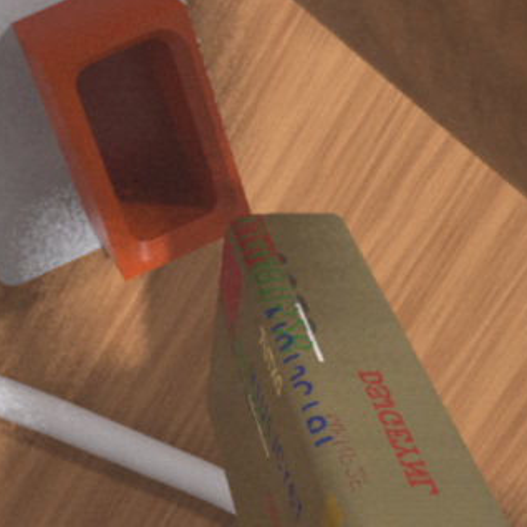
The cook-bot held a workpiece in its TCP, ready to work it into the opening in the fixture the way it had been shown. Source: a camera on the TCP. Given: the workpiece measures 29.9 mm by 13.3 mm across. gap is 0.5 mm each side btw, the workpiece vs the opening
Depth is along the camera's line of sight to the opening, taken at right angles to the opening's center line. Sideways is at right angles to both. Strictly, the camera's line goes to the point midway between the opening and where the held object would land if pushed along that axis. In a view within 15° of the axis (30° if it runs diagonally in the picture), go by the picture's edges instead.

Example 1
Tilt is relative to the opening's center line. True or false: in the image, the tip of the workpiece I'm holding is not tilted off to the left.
True

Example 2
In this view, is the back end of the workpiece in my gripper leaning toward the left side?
Yes

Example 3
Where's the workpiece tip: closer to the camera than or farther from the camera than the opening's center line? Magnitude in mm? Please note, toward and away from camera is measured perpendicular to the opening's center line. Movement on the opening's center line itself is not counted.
farther, 6.5 mm

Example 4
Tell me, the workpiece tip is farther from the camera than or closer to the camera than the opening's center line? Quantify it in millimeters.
farther, 6.5 mm

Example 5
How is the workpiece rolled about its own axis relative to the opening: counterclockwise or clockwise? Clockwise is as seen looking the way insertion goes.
clockwise

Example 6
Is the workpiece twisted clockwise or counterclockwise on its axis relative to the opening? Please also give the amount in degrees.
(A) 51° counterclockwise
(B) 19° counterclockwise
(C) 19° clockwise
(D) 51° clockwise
C

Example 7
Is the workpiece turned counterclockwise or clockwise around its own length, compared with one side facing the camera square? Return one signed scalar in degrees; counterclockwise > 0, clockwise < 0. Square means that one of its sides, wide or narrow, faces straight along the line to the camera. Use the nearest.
-22

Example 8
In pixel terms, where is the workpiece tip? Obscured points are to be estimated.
(271, 317)

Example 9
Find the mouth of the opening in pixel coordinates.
(154, 149)

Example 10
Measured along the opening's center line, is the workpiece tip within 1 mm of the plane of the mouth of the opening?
no

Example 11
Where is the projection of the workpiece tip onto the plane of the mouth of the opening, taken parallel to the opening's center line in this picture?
(169, 187)

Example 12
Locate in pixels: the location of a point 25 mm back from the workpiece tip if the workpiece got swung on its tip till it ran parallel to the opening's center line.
(396, 475)
